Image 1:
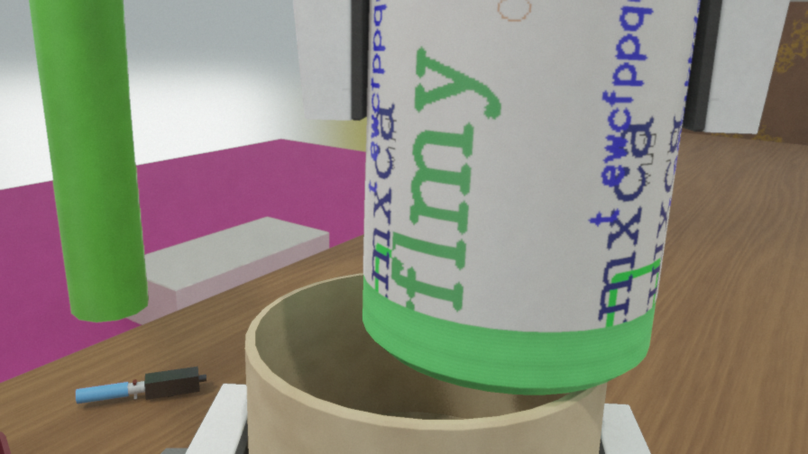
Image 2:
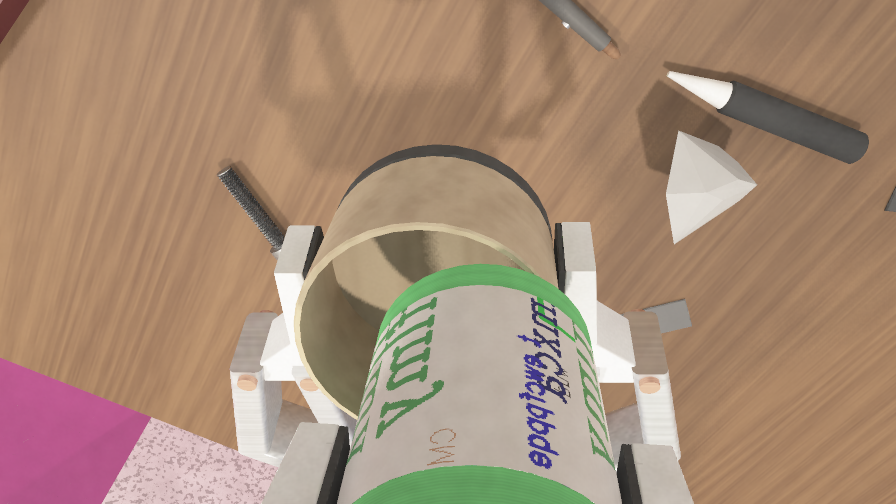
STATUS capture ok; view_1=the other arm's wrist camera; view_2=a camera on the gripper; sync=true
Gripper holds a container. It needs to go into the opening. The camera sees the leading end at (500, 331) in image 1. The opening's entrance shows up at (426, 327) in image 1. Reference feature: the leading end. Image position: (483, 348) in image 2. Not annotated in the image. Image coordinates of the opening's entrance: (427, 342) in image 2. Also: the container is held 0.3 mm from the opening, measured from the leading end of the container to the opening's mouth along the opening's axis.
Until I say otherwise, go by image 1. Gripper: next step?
Shift the container 10.4 mm to the left. Then push it straight in.
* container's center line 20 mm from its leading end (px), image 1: (512, 191)
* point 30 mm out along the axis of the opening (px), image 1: (435, 113)
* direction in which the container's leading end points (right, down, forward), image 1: [-0.04, 0.97, 0.24]
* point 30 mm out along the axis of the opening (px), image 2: (407, 468)
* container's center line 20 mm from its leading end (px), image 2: (481, 426)
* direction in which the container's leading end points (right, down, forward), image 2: [0.06, -0.49, 0.87]
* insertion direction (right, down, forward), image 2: [0.07, -0.49, 0.87]
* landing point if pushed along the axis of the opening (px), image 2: (483, 347)
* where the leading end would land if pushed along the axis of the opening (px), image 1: (500, 333)
